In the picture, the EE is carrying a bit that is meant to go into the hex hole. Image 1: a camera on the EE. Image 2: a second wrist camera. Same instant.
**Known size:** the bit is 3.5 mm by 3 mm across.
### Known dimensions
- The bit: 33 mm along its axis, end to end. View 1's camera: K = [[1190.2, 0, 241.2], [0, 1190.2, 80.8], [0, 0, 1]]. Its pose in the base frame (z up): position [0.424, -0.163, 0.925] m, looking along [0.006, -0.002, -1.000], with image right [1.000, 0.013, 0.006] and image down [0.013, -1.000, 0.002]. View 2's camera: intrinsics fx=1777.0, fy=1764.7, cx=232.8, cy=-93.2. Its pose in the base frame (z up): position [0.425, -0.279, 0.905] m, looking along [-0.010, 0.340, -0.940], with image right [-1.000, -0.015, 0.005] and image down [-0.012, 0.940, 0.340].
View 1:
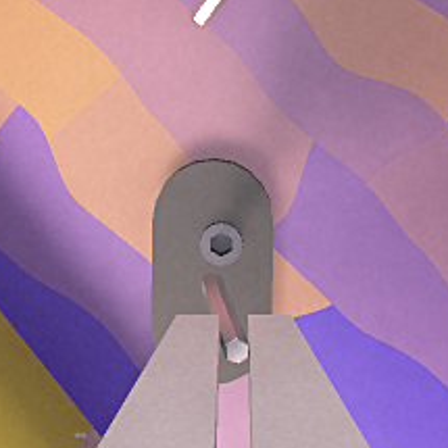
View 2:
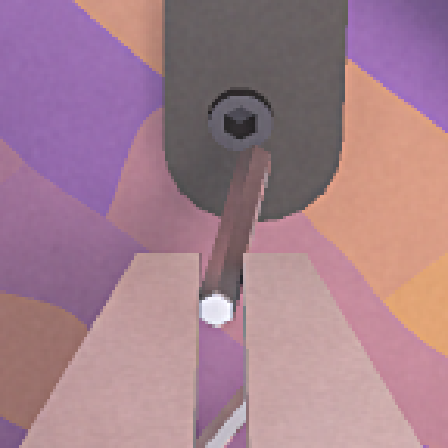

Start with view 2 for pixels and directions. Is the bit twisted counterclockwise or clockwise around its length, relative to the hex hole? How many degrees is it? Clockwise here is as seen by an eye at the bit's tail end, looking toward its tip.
counterclockwise, 1 deg

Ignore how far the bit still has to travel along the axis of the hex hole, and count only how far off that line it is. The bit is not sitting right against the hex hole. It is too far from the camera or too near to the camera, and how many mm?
Too near to the camera, by 4 mm.

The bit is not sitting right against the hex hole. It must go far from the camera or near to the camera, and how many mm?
Far from the camera, by 4 mm.

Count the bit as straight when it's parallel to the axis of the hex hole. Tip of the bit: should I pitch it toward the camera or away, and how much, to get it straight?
Toward, 6°

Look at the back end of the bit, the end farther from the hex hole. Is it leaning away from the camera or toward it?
Toward it

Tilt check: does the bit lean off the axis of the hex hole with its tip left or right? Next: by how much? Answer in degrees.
right, 7 deg
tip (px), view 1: (211, 282)
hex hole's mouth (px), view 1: (221, 244)
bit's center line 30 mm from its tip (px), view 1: (234, 344)
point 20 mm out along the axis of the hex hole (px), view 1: (219, 263)
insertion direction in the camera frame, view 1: [-0.01, 0.00, 1.00]
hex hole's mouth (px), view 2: (240, 123)
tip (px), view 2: (255, 159)
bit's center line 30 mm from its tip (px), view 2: (219, 295)
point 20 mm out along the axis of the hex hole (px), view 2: (242, 214)
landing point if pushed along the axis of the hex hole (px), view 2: (252, 94)
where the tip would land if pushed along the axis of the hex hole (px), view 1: (213, 266)

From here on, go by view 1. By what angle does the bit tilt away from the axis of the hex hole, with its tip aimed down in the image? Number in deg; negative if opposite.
-5

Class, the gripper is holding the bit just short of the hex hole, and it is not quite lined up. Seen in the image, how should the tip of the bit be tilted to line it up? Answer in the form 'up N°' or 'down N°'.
down 5°
